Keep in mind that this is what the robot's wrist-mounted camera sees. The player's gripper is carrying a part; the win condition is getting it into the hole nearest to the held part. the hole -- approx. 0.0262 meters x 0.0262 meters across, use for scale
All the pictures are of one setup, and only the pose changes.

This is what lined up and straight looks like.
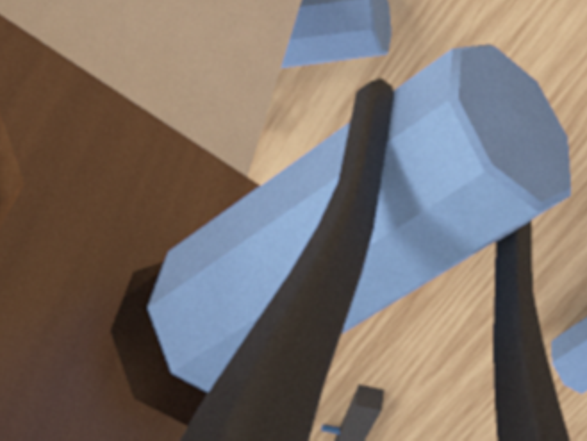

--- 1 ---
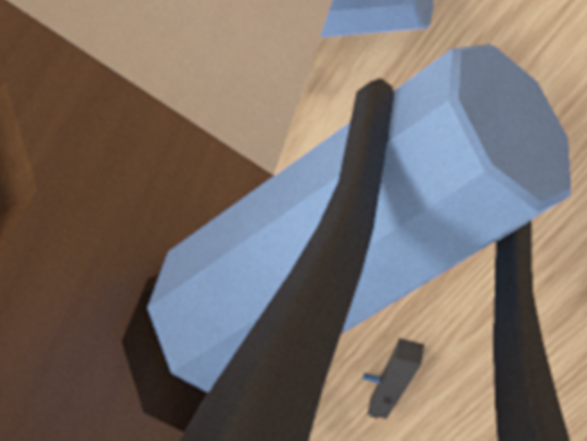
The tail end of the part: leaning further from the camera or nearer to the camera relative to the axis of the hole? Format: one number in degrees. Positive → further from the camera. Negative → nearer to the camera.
4
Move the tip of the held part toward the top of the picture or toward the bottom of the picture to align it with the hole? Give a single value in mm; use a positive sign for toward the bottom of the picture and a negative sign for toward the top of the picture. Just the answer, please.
3

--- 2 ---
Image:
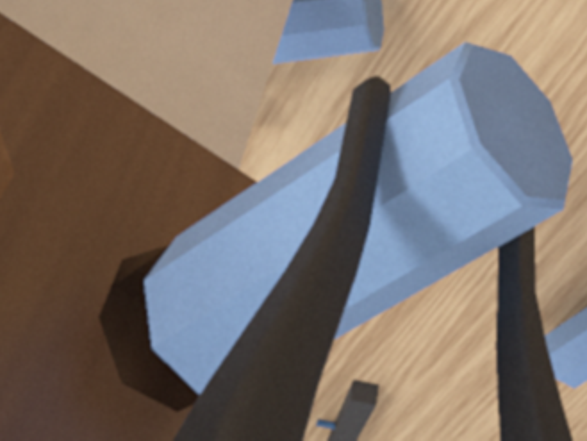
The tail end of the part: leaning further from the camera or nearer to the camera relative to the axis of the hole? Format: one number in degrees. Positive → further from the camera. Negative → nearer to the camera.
1
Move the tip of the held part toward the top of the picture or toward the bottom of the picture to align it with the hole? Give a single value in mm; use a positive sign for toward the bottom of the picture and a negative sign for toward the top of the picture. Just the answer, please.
-2
